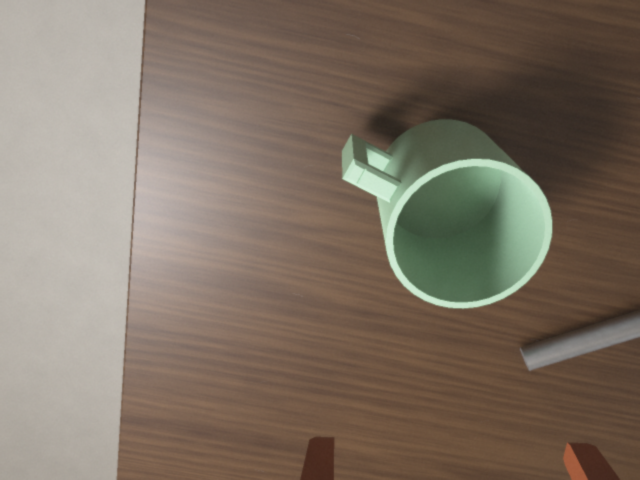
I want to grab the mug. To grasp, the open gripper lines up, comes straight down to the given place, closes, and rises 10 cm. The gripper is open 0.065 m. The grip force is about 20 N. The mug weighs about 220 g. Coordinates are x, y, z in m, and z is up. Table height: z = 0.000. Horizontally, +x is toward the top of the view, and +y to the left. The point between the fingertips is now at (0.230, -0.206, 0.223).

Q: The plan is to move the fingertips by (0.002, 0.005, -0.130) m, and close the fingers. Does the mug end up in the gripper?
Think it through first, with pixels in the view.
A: Open fingertips: (326, 244) and (457, 245)
Their height above the table: 0.092 m
Way in: clear.
Between the pads: nothing. They close 0.006 m short of it.
Answer: No.
